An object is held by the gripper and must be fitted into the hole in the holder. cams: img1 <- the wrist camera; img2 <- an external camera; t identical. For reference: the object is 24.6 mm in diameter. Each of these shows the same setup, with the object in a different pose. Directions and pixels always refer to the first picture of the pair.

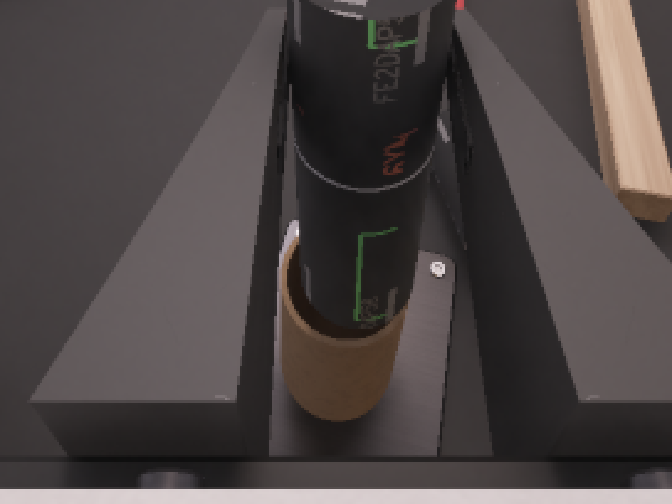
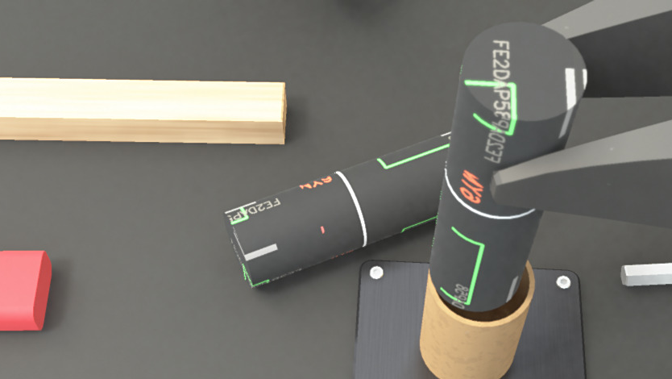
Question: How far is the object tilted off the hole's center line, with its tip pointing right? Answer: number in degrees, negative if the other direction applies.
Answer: 2
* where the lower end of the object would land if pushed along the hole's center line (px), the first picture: [357, 270]

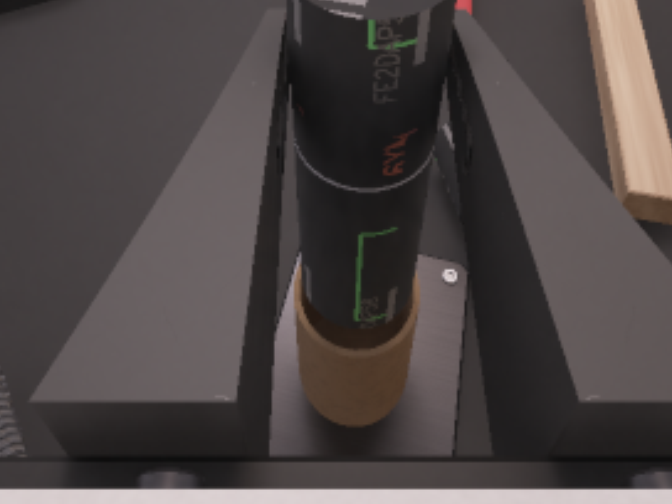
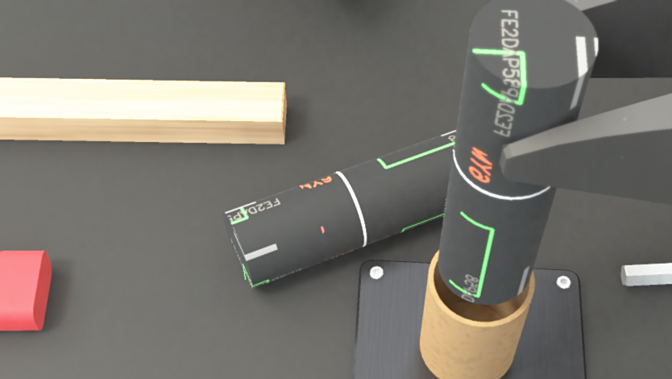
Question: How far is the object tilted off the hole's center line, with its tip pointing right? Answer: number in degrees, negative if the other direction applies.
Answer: 0
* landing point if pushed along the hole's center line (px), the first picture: [356, 287]
